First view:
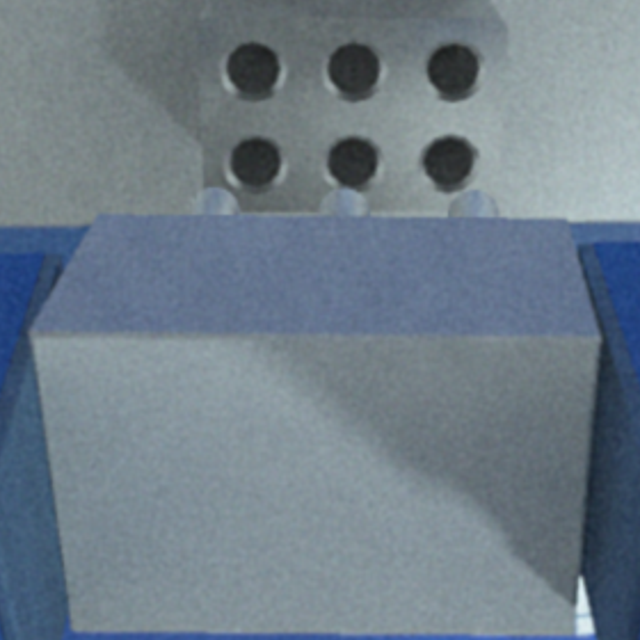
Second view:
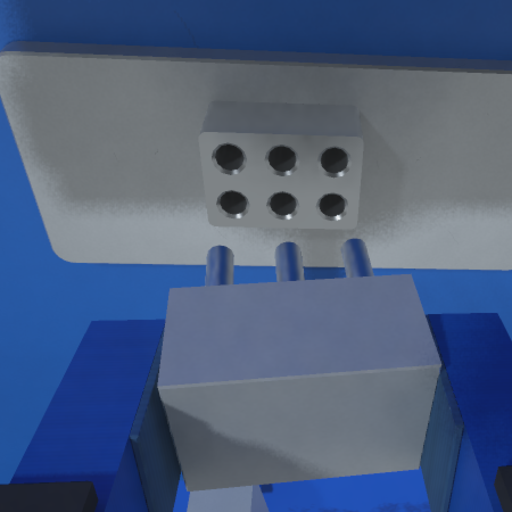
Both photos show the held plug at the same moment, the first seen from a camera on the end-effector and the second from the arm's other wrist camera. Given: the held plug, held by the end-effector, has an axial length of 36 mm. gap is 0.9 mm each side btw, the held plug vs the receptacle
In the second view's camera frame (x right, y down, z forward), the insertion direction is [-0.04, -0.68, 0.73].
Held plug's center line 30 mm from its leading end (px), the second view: [301, 403]
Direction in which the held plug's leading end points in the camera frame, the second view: [-0.13, -0.68, 0.72]
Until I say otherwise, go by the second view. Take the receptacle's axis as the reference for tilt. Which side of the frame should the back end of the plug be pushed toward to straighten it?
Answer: Left
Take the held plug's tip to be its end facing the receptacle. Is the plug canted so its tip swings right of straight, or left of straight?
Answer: Left
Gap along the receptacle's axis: 37.7 mm
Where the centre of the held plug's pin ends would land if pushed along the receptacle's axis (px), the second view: [293, 176]
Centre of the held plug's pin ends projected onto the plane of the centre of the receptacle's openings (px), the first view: [332, 133]
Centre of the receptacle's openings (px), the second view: [282, 183]
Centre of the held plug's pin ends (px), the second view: [289, 278]
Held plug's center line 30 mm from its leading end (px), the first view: [323, 449]
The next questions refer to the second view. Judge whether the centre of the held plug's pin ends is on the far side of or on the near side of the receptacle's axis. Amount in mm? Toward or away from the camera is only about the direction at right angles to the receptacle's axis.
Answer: Near side, 2.1 mm
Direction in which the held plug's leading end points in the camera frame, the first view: [0.00, -0.42, 0.91]
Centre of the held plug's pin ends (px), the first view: [345, 270]
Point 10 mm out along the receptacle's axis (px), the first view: [357, 147]
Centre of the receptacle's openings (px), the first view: [353, 118]
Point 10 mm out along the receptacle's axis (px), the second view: [281, 206]
